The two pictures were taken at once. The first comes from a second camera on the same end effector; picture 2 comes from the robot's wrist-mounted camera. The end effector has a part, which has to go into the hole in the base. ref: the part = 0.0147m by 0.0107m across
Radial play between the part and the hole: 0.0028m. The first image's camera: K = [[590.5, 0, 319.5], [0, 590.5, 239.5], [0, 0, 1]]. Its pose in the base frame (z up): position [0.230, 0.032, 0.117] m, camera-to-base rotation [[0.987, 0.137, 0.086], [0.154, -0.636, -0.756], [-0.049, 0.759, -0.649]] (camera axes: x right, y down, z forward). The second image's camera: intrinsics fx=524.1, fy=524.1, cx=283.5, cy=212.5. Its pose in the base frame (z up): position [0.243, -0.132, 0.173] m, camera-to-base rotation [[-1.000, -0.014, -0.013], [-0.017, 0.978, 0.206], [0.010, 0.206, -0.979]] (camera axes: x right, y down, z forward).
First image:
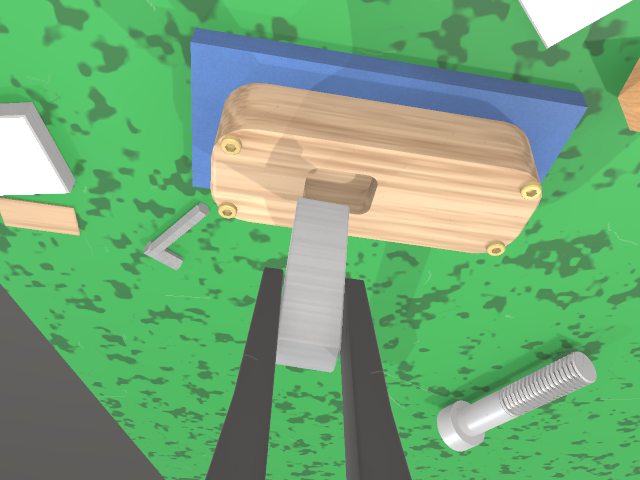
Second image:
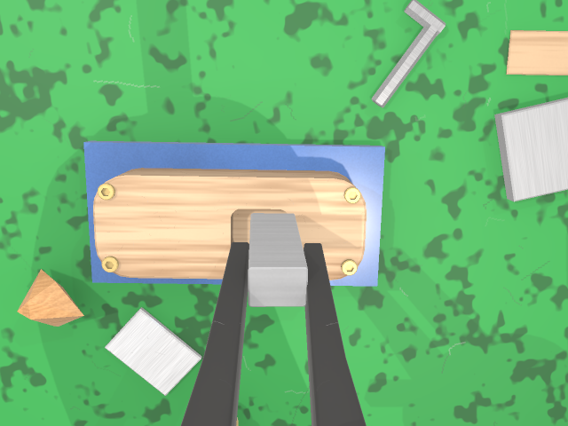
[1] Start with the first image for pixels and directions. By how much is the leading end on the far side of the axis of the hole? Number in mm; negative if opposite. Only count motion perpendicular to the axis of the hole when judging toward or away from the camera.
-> +2
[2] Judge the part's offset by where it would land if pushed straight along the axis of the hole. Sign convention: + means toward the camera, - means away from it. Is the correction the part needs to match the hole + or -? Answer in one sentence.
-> The correction is +.
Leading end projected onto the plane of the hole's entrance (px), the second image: (272, 223)
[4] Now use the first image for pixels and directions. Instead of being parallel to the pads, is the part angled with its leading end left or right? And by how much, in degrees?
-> Right, 2°
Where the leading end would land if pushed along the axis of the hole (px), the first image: (322, 197)
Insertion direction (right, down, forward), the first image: [0.05, -0.76, 0.65]
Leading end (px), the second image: (272, 228)
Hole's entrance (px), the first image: (339, 192)
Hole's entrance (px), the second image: (259, 232)
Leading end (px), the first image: (321, 214)
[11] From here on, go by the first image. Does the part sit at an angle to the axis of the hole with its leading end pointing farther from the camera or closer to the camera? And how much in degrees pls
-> Farther, 5°
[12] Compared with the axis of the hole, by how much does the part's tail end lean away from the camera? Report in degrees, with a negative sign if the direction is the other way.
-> -5
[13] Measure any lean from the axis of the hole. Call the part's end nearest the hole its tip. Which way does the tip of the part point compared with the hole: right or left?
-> Right
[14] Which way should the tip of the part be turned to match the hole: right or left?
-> Left
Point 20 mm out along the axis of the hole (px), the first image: (337, 245)
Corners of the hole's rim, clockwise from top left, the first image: (308, 166), (380, 177), (367, 216), (300, 206)
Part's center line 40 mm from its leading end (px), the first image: (308, 328)
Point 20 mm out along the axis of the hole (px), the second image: (257, 247)
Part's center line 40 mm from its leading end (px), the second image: (276, 275)
